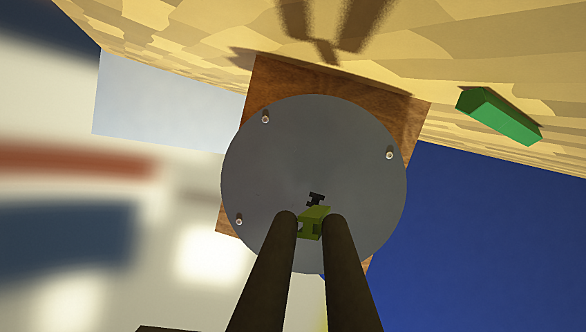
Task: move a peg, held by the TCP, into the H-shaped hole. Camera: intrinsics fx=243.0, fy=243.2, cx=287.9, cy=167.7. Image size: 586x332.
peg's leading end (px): (322, 213)
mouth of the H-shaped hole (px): (315, 200)
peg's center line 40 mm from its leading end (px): (307, 228)
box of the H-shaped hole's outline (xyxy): [306, 191, 324, 209]
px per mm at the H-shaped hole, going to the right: 1.3
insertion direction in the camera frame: [0.10, -0.17, 0.98]
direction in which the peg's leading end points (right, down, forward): [0.30, 0.01, 0.95]
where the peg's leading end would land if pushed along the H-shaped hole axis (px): (320, 200)
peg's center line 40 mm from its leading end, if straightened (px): (324, 243)
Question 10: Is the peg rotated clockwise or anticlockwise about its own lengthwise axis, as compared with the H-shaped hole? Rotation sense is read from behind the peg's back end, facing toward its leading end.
anticlockwise
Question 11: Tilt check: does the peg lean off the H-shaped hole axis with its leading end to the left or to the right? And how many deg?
right, 11.0°
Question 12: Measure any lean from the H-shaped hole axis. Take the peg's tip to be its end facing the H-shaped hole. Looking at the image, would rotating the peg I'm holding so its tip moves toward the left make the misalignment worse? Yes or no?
No
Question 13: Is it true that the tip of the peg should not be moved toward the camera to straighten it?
No
